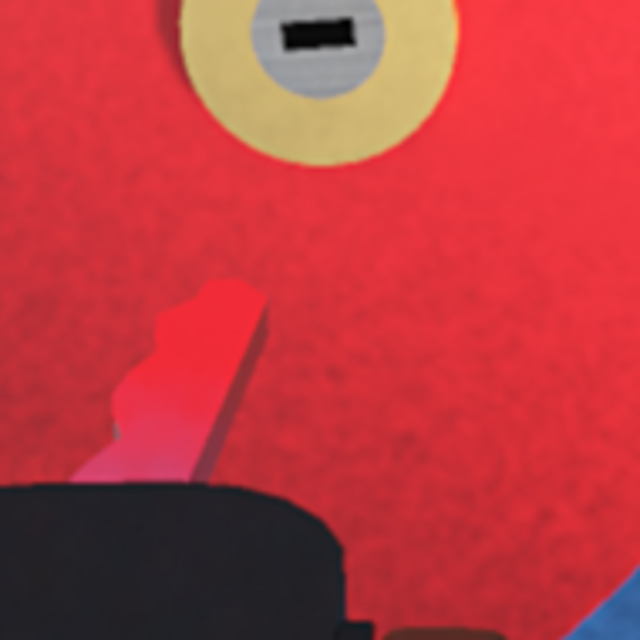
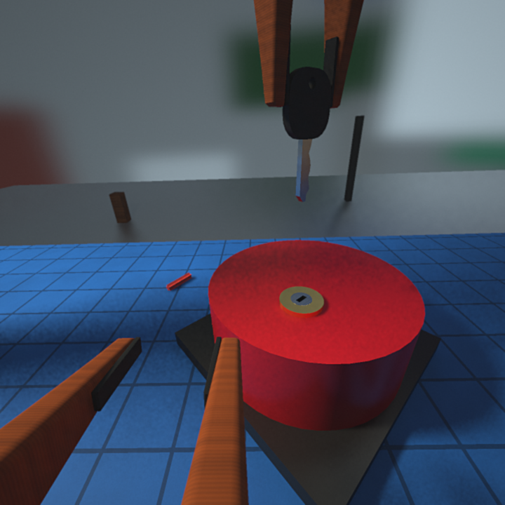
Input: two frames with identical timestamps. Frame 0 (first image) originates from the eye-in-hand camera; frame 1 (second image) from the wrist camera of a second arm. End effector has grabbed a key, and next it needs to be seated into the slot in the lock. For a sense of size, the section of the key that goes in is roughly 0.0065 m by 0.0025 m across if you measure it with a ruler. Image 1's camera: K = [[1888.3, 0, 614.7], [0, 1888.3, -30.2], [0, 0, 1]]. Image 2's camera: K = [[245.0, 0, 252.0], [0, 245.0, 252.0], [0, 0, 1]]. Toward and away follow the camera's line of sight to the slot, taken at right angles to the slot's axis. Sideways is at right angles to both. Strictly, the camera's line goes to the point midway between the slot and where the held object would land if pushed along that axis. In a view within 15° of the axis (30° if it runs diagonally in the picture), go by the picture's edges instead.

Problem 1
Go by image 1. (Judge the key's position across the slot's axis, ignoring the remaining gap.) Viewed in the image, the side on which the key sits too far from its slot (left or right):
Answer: Right

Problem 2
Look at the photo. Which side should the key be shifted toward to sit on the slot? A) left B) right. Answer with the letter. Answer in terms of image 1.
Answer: A

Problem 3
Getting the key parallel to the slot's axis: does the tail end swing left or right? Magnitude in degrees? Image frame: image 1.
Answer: 0°

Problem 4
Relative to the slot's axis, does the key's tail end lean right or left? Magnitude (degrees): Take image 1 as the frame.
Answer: 0°
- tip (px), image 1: [224, 298]
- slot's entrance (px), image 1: [318, 34]
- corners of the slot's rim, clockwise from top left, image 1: [279, 21], [353, 16], [357, 46], [282, 52]
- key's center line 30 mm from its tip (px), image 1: [103, 544]
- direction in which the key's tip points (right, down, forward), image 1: [-0.01, -0.22, 0.97]
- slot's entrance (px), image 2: [301, 298]
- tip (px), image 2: [302, 201]
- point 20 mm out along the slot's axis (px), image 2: [303, 269]
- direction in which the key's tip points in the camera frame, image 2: [0.03, 0.89, 0.45]
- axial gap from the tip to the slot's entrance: 58 mm
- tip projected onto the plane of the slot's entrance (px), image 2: [296, 298]
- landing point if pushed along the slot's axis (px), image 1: [344, 53]
